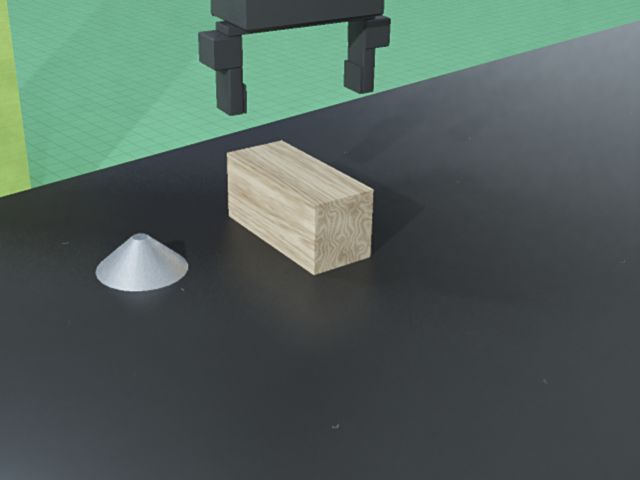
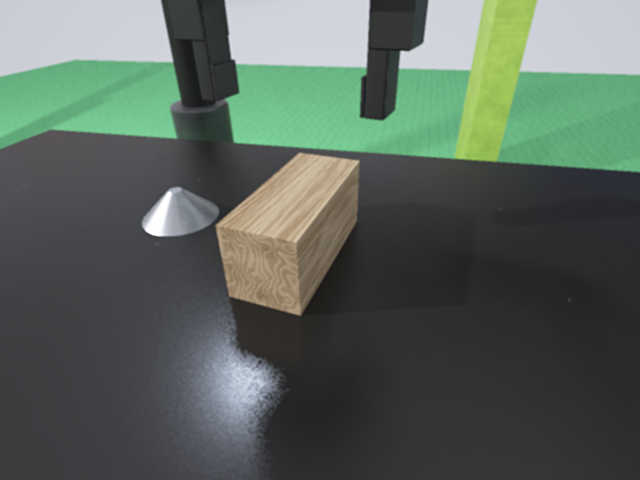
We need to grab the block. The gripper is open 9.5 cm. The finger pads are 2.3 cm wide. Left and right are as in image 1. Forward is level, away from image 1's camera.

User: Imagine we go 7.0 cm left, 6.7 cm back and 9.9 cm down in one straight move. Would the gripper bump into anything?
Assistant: Yes
